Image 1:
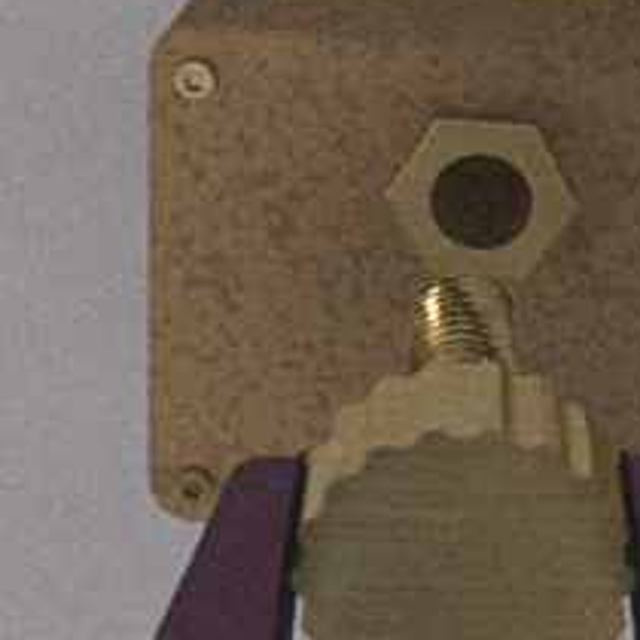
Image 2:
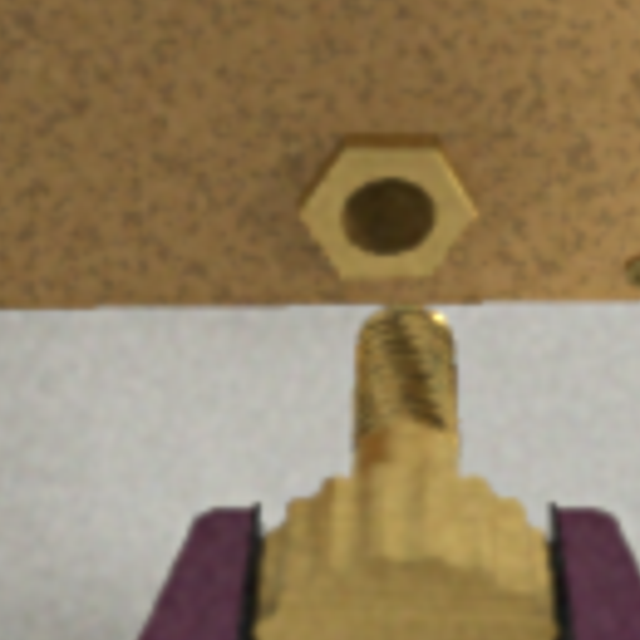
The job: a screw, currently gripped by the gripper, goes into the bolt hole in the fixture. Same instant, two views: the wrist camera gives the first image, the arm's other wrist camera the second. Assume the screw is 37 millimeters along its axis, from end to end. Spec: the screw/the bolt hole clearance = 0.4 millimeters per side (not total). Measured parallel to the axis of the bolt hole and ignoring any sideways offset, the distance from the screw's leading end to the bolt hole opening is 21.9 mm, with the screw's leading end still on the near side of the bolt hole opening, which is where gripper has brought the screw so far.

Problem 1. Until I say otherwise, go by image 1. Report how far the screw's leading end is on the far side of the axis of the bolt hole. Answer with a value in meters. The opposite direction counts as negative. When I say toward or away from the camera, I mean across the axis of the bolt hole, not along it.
0.002
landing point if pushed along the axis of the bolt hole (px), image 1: (478, 215)
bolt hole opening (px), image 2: (388, 217)
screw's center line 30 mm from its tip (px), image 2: (405, 590)
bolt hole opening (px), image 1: (481, 202)
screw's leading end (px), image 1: (463, 318)
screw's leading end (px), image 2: (405, 340)
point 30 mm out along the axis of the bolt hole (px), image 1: (459, 348)
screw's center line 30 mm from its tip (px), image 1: (463, 520)
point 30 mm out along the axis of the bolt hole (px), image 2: (408, 410)
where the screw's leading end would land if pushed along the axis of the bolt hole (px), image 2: (390, 206)

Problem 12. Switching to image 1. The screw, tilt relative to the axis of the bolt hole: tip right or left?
left

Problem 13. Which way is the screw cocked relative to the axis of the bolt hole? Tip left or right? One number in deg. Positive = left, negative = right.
4
